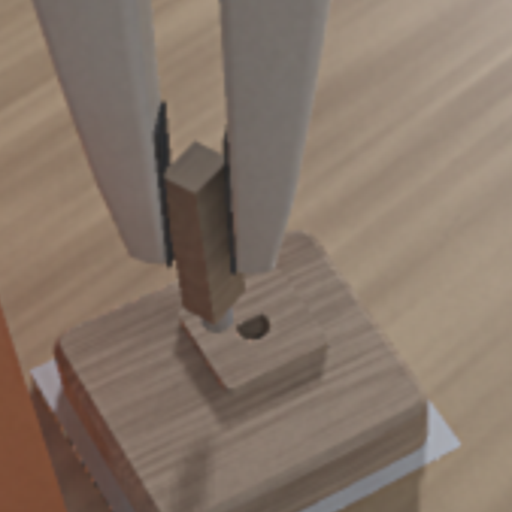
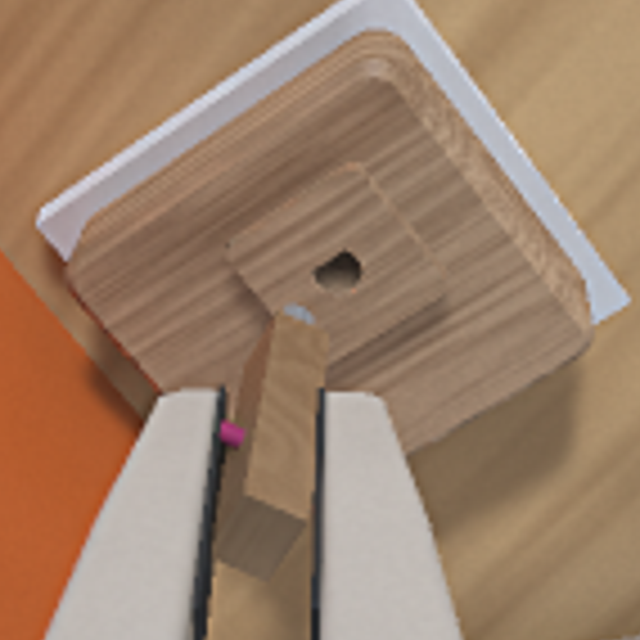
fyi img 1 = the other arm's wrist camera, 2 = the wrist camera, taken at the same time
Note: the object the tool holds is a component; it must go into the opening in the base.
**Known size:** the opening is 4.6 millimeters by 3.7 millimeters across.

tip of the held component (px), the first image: (217, 320)
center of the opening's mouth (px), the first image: (253, 326)
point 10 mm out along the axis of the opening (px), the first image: (248, 283)
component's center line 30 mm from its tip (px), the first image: (197, 179)
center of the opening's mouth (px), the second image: (337, 271)
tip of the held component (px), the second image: (291, 323)
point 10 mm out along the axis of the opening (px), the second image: (331, 324)
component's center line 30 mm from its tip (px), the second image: (259, 519)
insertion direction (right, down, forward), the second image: [0.05, -0.32, 0.95]
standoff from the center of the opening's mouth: 4.9 mm
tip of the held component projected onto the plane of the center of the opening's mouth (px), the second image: (295, 298)
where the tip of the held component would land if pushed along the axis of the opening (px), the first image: (220, 341)
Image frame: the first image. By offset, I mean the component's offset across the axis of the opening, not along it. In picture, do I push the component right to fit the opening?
Yes
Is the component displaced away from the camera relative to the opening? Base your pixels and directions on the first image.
No
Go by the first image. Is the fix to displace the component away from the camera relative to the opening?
Yes
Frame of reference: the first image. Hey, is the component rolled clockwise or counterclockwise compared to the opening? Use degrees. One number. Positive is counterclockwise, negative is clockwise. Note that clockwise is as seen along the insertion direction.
26
